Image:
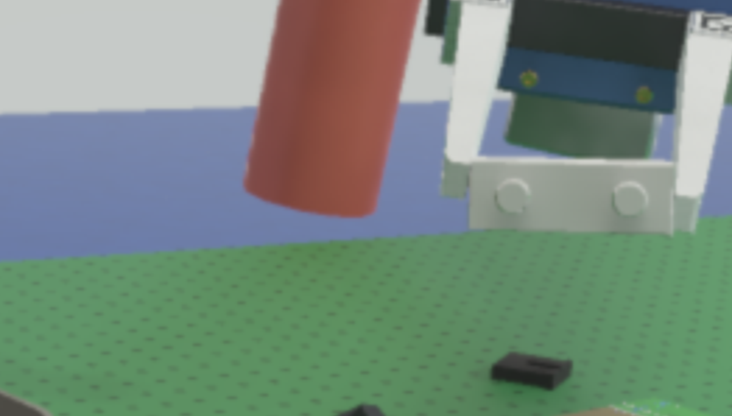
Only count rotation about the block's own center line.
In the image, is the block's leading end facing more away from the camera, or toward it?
Toward
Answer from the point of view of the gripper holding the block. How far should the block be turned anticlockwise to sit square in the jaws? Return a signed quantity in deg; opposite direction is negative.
+7
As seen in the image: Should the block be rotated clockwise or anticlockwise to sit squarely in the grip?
Clockwise
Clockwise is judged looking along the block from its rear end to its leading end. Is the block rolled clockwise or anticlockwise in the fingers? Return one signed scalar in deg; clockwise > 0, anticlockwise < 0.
+7
